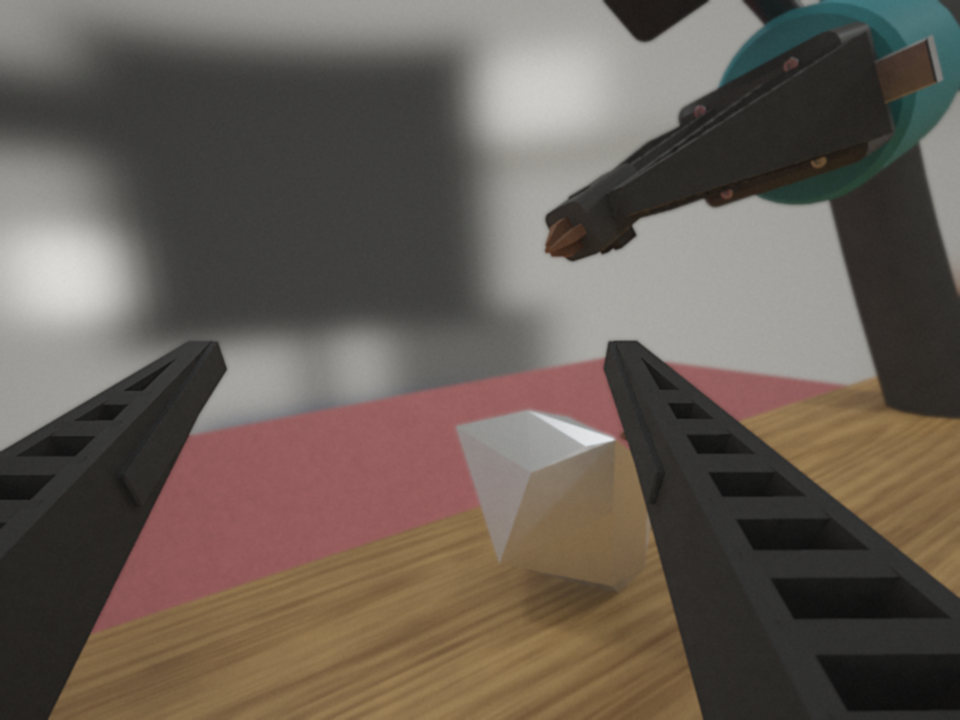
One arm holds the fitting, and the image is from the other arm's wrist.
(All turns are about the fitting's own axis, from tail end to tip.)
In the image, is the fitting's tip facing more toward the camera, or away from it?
toward
